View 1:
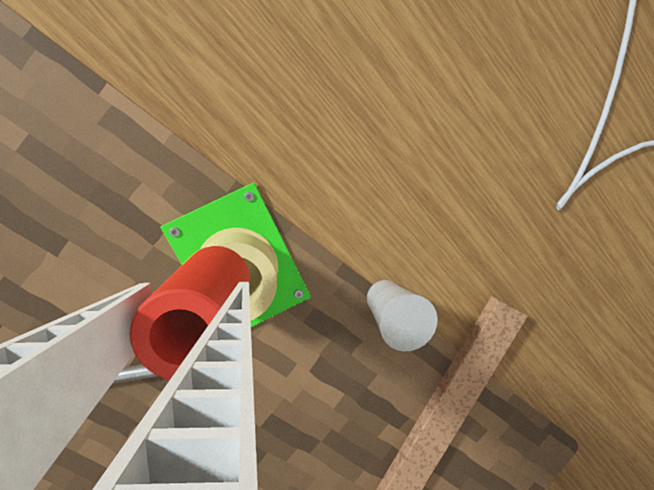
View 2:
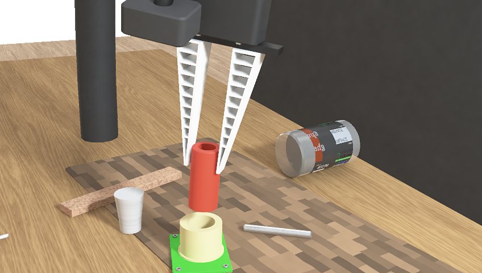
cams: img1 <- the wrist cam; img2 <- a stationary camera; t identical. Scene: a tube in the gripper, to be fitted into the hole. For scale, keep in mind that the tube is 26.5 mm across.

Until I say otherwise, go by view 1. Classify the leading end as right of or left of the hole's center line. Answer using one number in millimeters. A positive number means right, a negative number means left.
-7.9

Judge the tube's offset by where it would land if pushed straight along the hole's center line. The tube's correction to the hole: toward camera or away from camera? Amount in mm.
Away from camera, 7.9 mm.

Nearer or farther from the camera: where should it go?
farther
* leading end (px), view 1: [216, 277]
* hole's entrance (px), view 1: [234, 284]
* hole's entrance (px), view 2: [201, 221]
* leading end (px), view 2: [202, 205]
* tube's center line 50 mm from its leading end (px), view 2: [206, 154]
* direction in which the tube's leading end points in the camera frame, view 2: [-0.09, 0.93, 0.36]
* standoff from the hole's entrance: 22.5 mm
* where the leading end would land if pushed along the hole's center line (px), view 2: [202, 227]
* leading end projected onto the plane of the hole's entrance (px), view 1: [221, 264]

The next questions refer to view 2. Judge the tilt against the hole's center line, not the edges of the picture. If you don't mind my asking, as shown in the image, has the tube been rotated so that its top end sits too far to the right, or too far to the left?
Its top end sits 4° too far to the right.

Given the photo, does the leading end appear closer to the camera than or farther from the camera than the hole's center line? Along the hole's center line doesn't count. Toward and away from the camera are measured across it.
closer
